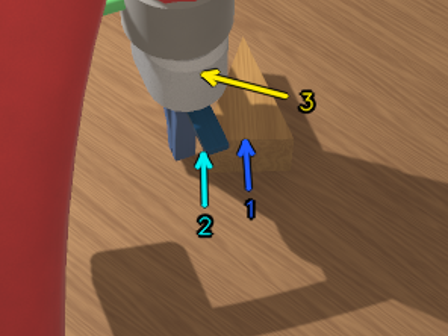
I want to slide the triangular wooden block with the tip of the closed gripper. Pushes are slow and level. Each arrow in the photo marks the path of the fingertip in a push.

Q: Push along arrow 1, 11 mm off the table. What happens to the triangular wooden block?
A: It slides along with almost no turn.
